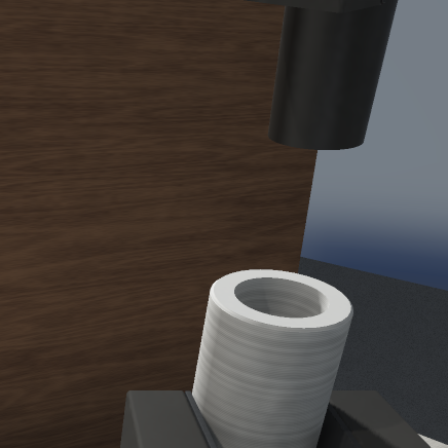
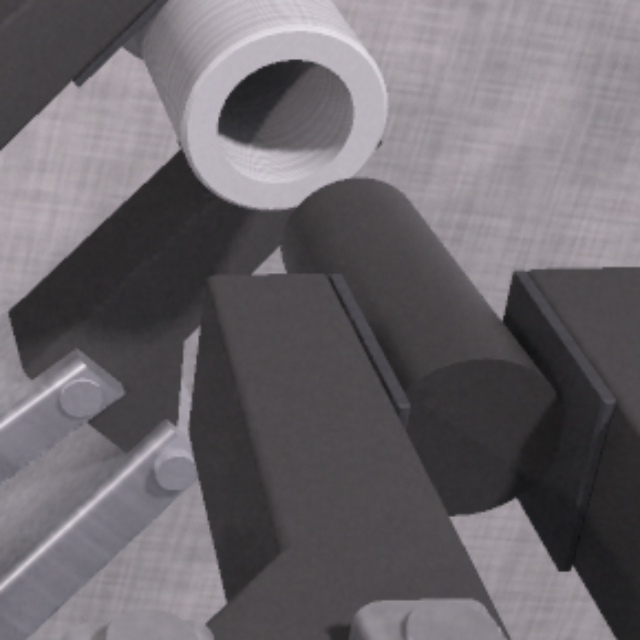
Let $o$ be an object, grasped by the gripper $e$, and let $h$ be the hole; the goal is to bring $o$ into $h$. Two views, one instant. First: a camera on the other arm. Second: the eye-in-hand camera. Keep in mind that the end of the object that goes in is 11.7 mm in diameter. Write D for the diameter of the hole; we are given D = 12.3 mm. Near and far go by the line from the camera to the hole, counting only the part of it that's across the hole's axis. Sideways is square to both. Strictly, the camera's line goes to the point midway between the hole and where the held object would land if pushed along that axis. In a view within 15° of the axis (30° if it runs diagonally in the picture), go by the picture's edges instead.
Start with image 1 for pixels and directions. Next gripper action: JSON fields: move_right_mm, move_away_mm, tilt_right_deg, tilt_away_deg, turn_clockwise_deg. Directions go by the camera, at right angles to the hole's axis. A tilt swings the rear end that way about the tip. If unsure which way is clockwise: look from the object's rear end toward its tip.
{"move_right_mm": 0.2, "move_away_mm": 0.2, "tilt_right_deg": 2, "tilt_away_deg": -1, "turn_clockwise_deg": 0}
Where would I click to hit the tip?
(315, 137)
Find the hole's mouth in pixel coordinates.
(280, 296)
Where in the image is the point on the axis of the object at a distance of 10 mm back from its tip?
(331, 51)
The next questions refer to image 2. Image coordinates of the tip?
(349, 239)
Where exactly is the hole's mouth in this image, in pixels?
(285, 122)
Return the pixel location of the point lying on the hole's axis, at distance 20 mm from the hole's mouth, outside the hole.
(346, 230)
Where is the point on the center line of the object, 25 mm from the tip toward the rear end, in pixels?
(451, 410)
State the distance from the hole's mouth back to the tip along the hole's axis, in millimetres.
21.7 mm
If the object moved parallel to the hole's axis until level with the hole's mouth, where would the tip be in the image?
(283, 121)
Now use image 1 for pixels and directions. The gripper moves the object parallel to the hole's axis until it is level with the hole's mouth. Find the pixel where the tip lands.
(279, 297)
